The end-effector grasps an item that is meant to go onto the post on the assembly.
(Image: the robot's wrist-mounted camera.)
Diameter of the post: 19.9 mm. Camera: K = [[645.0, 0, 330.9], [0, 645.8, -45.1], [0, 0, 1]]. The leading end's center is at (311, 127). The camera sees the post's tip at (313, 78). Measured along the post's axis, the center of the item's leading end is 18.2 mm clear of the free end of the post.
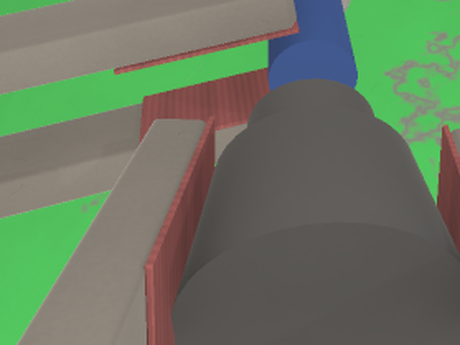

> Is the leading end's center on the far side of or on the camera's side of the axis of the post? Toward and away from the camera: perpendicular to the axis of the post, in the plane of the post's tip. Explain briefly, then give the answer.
Leading end at (311, 127), post at (313, 78)
Gap along the axis ≈ 18.2 mm
Pushed straight on, it lands at (306, 73)
Its miss has a component of 5.5 px towards the camera
Scale that way ≈ 3.76 px/mm
Offset = 5.5 / 3.76 = 1.5 mm
=> Camera's side
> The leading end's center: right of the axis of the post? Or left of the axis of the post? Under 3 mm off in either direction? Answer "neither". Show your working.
Leading end at (311, 127), post at (313, 78)
Gap along the axis ≈ 18.2 mm
Pushed straight on, it lands at (306, 73)
Its miss has a component of 6.4 px left
Scale that way ≈ 4.52 px/mm
Offset = 6.4 / 4.52 = 1.4 mm
=> neither
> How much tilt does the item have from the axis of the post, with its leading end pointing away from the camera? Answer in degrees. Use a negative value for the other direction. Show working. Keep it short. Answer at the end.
If it were straight, the item would be seen about 39° from end-on
It's seen about 44° from end-on
Its tail end leans 44 - 39 = 5° away from the camera, so its leading end points towards the camera
=> -5
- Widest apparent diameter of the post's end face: 89 px
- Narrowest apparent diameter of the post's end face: 74 px
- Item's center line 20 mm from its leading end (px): (317, 213)
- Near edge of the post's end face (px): (309, 40)
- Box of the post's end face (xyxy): [268, 40, 357, 114]
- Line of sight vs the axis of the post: 35°
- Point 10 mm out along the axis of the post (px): (316, 106)
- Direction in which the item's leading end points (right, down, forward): [-0.08, -0.49, 0.87]
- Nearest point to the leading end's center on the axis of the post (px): (319, 132)
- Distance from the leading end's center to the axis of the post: 2.0 mm
